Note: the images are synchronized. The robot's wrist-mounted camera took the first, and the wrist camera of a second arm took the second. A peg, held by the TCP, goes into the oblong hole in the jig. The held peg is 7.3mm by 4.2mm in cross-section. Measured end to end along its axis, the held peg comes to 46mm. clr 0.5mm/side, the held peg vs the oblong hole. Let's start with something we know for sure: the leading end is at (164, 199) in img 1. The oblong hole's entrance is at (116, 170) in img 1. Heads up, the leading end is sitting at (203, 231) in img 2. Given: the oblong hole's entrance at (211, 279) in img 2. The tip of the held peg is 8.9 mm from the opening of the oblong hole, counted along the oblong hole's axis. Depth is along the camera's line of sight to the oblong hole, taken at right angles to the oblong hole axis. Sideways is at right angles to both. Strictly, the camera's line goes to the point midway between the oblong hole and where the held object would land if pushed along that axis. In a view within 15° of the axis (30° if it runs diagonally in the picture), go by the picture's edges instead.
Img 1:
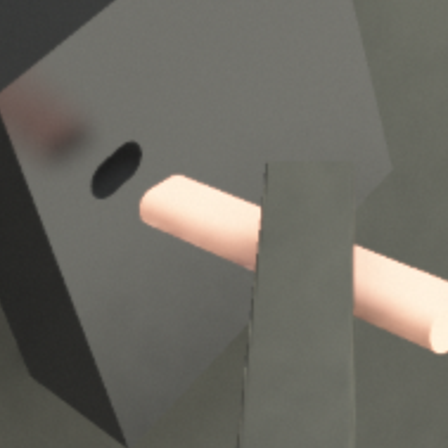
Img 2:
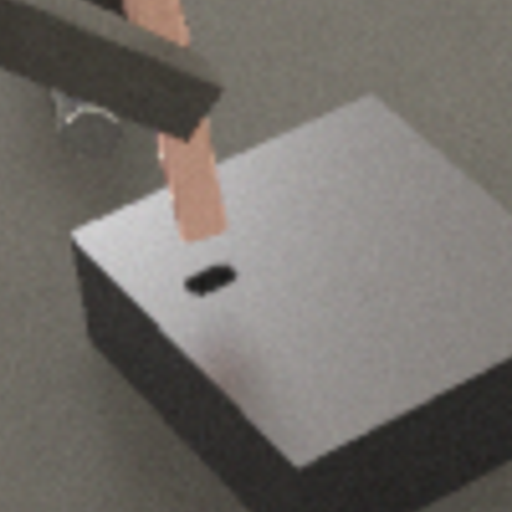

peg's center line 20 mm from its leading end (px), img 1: (275, 246)
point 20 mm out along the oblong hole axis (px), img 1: (230, 235)
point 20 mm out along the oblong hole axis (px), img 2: (197, 166)
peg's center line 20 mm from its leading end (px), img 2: (174, 102)
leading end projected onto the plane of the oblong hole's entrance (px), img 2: (209, 280)
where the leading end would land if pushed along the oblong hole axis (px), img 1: (115, 171)
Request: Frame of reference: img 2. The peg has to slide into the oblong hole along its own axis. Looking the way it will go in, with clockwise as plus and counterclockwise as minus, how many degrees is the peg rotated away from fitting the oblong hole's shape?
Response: +13°
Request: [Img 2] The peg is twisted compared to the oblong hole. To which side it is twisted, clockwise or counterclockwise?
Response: Clockwise
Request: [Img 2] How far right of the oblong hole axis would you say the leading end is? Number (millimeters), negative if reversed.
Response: -0.2
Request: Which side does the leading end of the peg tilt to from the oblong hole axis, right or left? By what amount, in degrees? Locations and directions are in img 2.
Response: 5 degrees right
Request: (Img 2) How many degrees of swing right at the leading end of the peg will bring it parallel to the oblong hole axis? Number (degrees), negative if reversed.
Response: -5
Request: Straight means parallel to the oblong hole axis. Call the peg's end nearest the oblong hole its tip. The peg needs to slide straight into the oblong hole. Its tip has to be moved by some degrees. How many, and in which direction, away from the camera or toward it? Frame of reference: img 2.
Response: 9 degrees, away from the camera.
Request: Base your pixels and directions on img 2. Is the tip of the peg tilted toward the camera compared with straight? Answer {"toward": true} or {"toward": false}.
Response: {"toward": true}
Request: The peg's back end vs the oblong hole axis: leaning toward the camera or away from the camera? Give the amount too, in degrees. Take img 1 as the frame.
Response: 9 degrees toward
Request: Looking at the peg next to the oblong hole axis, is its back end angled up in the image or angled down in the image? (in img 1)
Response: up
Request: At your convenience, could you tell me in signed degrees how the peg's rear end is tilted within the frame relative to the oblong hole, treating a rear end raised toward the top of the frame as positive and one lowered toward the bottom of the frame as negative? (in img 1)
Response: +4°
